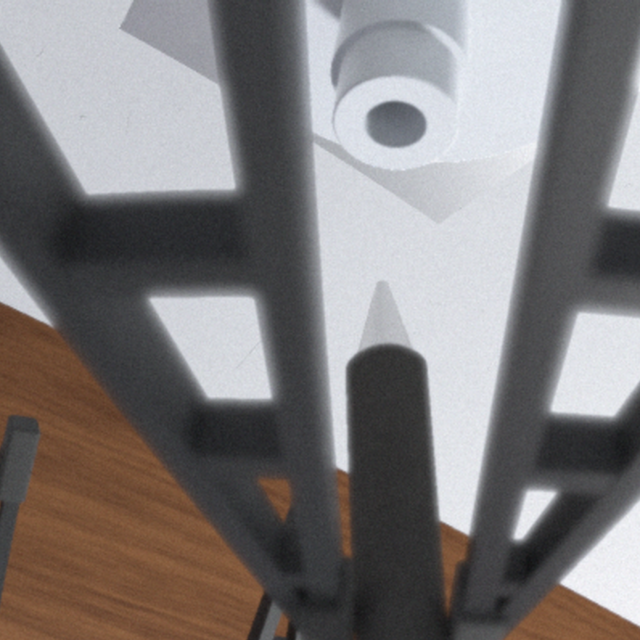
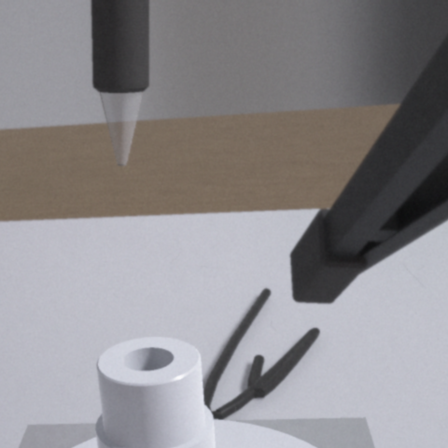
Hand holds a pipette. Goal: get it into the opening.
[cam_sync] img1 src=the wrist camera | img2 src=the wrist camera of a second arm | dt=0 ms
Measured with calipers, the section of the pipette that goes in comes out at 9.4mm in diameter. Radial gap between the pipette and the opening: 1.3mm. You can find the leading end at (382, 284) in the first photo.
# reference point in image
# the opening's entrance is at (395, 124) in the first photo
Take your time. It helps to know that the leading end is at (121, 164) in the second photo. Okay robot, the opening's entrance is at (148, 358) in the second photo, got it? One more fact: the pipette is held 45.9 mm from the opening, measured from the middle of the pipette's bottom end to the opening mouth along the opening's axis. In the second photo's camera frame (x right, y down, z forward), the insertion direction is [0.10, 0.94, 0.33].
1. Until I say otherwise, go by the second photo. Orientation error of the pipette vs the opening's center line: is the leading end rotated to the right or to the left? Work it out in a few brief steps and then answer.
Leading end at (121, 164)
30 mm back along its center line: (120, 22)
If it were straight, that would be at (108, 23)
The difference has a component of 12.1 px to the right
At about 4.82 px/mm, that's 12.1 / 4.82 = 2.5 mm
Its rear end leans asin(2.5 / 30) = 5° that way, so its leading end points to the left
Answer: Left

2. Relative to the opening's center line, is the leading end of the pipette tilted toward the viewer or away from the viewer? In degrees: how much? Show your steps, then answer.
If it were straight, the pipette would be seen about 77° from end-on
It's seen about 79° from end-on
Its rear end leans 79 - 77 = 2° away from the viewer, so its leading end points toward the viewer
Answer: Toward, 2°

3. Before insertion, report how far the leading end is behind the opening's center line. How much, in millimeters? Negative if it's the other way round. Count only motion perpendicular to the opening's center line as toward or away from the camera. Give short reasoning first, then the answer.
The second photo: leading end at (121, 164), opening at (148, 358)
The first photo: leading end at (382, 284), opening at (395, 124)
Let g be the gap along the axis, d the offset away from the second photo's camera, and s the offset to the right in the second photo
s ≈ -1.8 mm
In the second photo it looks 42.4 mm out along the axis: 0.89 g + 0.45 d = 42.4
In the first photo it looks 25.6 mm out along the axis: 0.62 g - 0.68 d + 0.4 s = 25.6
Solving: g = 46.0 mm, d = 3.2 mm
Answer: 3.2
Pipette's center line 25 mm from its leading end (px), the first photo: (388, 414)
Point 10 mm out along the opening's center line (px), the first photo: (392, 157)
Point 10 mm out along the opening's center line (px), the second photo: (144, 319)
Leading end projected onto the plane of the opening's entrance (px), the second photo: (140, 353)
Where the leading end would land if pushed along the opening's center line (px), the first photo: (397, 110)
